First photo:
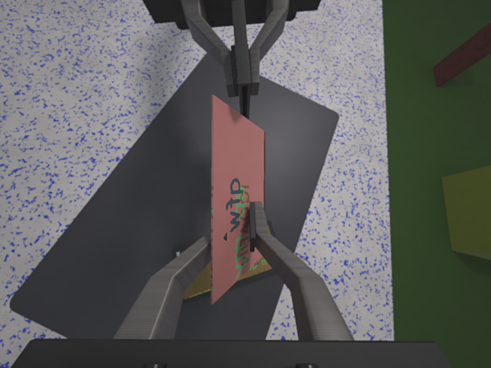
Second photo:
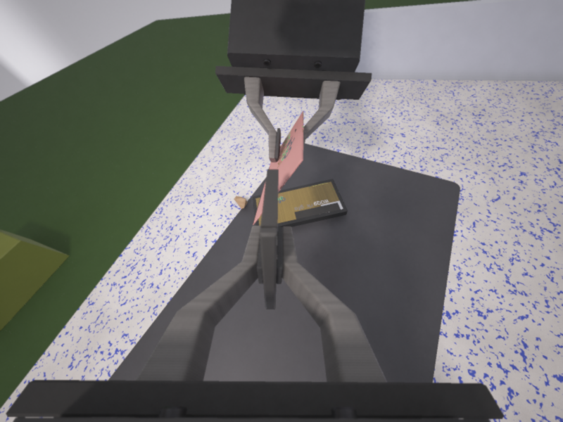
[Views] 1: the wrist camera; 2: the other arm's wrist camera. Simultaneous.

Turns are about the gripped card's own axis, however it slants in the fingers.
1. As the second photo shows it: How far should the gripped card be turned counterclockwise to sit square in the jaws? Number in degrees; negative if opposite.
29.7

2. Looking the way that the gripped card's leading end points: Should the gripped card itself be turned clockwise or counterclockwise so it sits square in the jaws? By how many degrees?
29.7 degrees clockwise

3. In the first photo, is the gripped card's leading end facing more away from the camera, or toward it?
away
